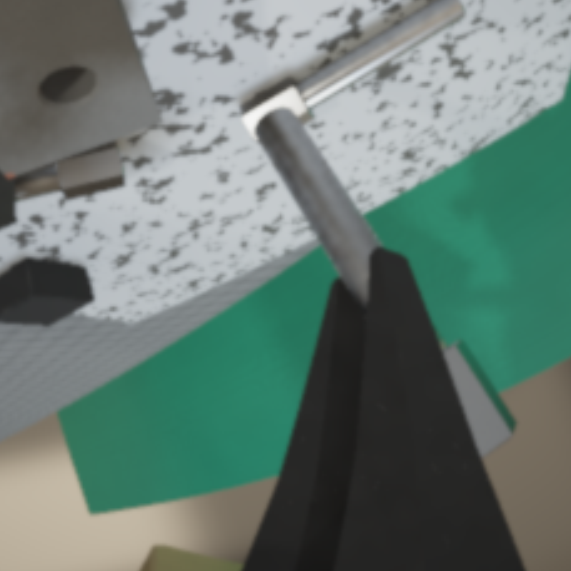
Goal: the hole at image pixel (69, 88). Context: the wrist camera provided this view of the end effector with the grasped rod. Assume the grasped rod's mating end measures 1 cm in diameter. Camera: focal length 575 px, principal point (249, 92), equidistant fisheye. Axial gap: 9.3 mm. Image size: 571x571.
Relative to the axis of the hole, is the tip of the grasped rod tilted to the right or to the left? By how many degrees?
6 degrees left
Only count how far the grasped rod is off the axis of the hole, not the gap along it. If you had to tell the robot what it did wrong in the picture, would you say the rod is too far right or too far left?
I'd say it's too far right.
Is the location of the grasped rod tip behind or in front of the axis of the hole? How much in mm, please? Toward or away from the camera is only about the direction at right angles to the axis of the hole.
22.2 mm behind
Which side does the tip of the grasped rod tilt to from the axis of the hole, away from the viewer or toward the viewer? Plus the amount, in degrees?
1 degree away
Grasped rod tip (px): (271, 119)
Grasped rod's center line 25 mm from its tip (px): (330, 212)
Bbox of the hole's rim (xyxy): [40, 69, 97, 106]
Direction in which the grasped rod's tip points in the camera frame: [-0.45, -0.71, 0.54]
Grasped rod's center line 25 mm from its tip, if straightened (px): (318, 219)
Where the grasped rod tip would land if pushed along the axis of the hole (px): (256, 86)
